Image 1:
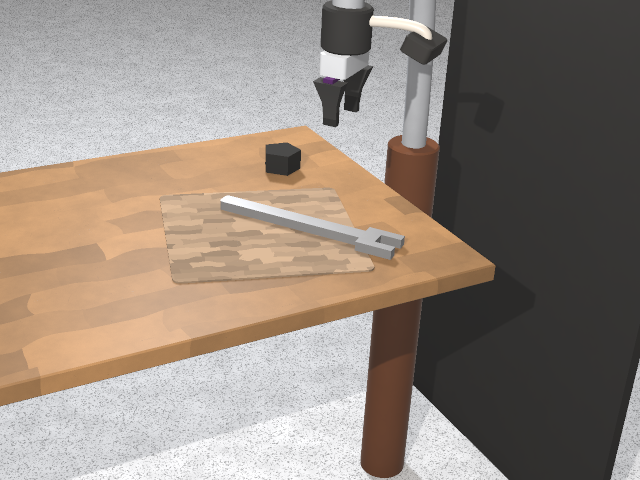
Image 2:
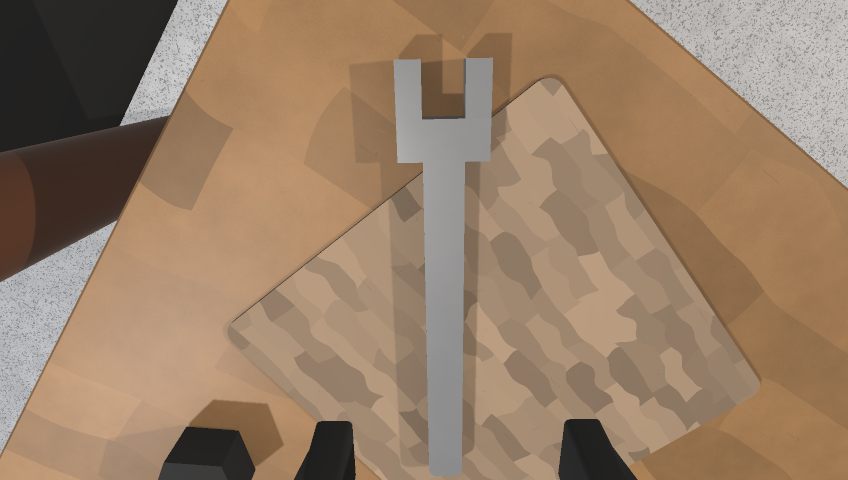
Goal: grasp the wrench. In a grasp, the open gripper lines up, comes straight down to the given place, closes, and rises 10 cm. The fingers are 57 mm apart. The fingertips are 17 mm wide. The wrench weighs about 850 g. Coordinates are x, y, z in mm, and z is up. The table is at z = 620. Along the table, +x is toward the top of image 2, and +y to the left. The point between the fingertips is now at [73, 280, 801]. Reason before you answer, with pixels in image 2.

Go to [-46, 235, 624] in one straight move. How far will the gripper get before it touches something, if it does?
Path of the gripper's tip: [457, 448] to [499, 392]
Height above the table: 181 mm to 4 mm
After 206 mm, a finger hits the wrench at [455, 383].
Answer: About 206 mm
